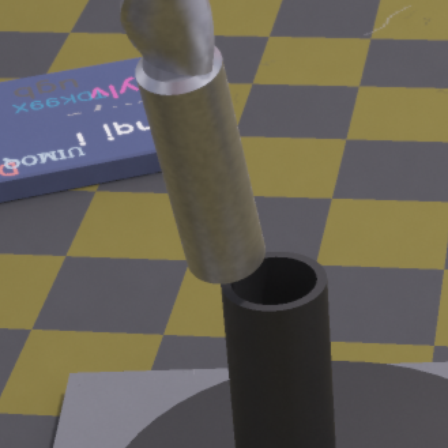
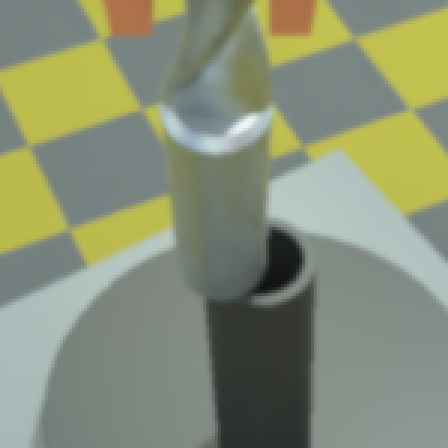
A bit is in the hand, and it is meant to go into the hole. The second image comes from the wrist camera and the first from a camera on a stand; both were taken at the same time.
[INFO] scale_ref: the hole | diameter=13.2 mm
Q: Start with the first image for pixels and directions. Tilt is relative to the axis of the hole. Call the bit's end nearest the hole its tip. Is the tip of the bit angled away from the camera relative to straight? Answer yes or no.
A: yes

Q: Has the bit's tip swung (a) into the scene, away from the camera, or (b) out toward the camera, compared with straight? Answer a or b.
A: a

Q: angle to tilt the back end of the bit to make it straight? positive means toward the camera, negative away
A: -12°

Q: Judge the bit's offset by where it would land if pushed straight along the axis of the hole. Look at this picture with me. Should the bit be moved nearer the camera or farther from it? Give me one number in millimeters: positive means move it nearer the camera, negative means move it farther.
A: -1 mm

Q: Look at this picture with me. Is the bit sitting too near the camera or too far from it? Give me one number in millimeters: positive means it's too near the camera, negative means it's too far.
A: +1 mm

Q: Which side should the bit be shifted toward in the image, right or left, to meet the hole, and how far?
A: Right, 7 mm

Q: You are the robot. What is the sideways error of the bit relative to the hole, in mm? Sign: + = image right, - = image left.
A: -7 mm

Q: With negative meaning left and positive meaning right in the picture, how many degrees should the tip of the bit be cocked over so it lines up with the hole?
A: -6°

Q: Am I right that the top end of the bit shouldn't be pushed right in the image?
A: No

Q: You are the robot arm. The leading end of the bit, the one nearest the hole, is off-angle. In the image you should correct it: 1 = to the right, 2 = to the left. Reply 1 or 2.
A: 2
